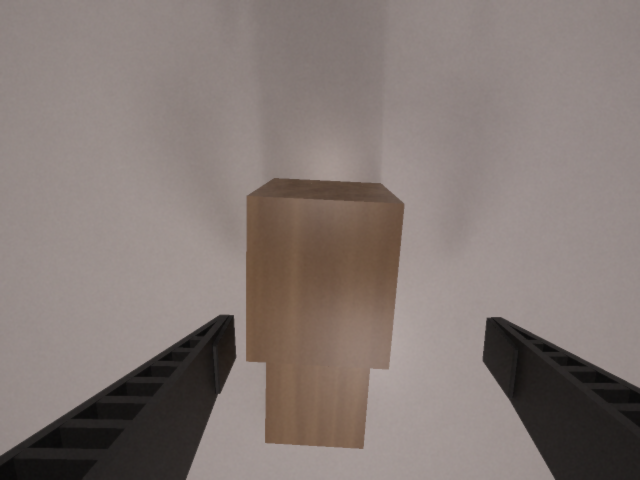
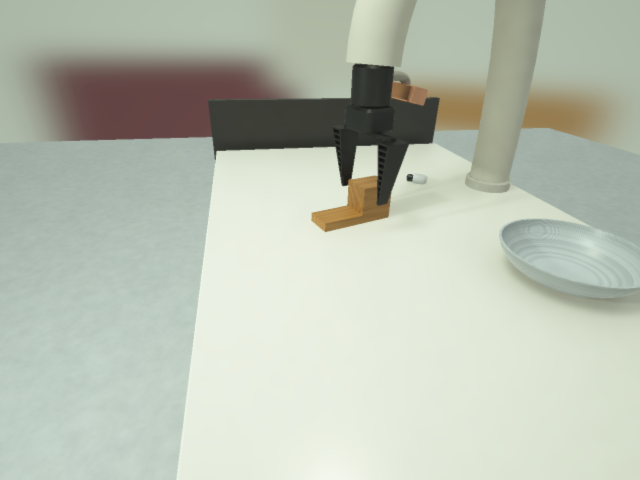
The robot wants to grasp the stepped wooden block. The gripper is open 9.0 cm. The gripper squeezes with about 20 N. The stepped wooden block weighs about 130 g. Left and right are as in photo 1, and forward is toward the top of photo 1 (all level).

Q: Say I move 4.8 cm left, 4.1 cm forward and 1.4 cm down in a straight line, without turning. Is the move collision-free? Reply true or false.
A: false
